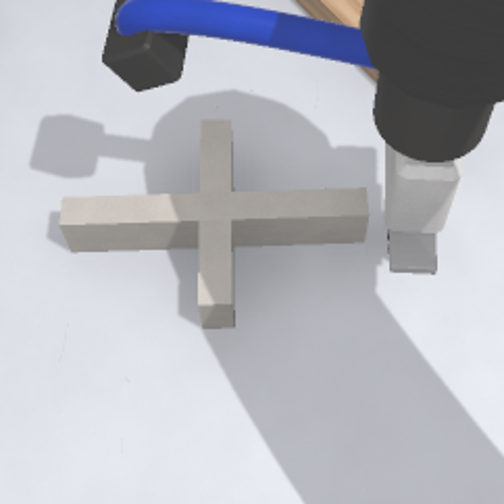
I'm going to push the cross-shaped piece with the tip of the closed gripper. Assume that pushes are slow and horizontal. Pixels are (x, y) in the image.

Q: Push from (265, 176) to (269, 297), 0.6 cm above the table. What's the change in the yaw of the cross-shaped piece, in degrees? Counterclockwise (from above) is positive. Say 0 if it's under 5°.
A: -43
